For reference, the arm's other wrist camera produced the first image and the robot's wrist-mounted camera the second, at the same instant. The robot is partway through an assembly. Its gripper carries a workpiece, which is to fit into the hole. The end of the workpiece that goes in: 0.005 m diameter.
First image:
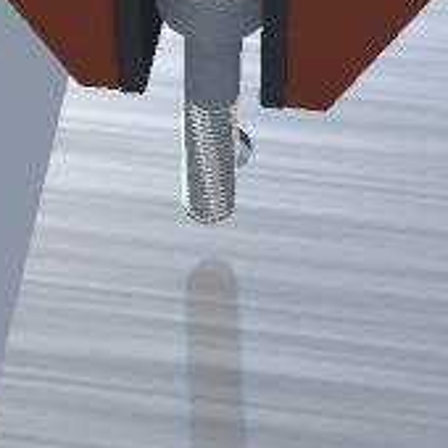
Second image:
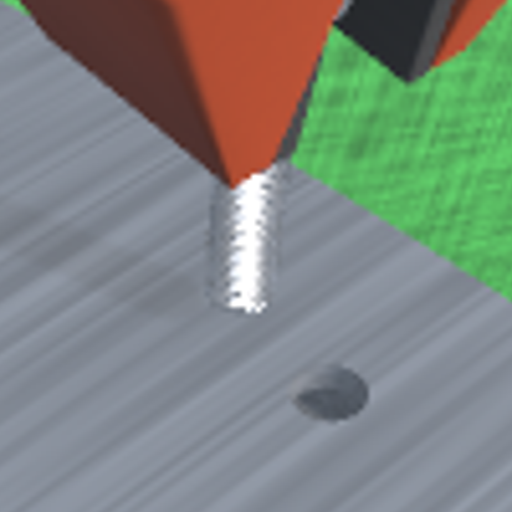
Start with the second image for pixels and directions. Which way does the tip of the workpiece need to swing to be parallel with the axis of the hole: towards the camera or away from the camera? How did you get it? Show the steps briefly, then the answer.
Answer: If it were straight, the workpiece would be seen about 47° from end-on
It's seen about 41° from end-on
Its tail end leans 47 - 41 = 6° towards the camera, so its tip points away from the camera
=> towards

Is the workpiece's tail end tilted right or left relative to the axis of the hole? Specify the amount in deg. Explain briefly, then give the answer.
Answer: Tip at (239, 289)
10 mm back along its center line: (249, 190)
If it were straight, that would be at (239, 179)
The difference has a component of 10.5 px right
At about 15.38 px/mm, that's 10.5 / 15.38 = 0.7 mm
Its tail end leans asin(0.7 / 10) = 4° that way, so its tip points left
=> right, 4°

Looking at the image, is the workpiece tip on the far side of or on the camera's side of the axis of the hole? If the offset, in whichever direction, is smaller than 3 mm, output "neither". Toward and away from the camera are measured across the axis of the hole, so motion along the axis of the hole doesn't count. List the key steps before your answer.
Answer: The second image: tip at (239, 289), hole at (329, 392)
The first image: tip at (209, 203), hole at (224, 147)
Let g be the gap along the axis, d the offset away from the second image's camera, and s the offset to the right in the second image
s ≈ -6.4 mm
In the second image it looks 6.9 mm out along the axis: 0.69 g + 0.72 d + 0.03 s = 6.9
In the first image it looks -5.1 mm out along the axis: 0.53 g - 0.44 d + 0.72 s = -5.1
Solving: g = 4.0 mm, d = 6.0 mm
=> far side
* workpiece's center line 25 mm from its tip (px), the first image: (213, 22)
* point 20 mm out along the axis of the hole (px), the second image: (342, 168)
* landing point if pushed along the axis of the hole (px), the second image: (239, 330)
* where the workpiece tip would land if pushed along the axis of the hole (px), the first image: (210, 225)
